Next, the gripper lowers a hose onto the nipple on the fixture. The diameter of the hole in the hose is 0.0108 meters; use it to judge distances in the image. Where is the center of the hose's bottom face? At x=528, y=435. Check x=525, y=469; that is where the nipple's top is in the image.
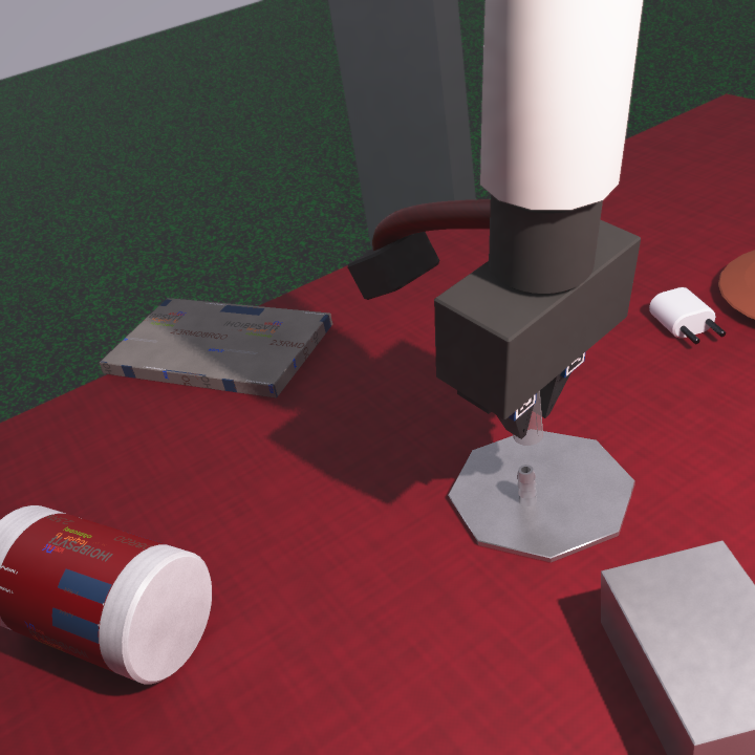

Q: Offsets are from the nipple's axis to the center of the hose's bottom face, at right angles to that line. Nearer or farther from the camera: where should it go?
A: nearer
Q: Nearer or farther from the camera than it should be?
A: farther
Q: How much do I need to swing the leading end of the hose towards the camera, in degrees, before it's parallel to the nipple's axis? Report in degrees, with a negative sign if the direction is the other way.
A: 2
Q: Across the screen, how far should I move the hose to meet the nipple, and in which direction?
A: 2.5 mm to the left
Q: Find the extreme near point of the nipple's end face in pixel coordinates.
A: x=526, y=474
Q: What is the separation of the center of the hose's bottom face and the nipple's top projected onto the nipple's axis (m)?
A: 0.0178 m
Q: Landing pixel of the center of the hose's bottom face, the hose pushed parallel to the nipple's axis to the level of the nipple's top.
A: x=529, y=460
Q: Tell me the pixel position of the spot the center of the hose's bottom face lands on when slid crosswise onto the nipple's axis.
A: x=524, y=445
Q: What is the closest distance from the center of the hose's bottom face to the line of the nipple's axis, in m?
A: 0.0082 m
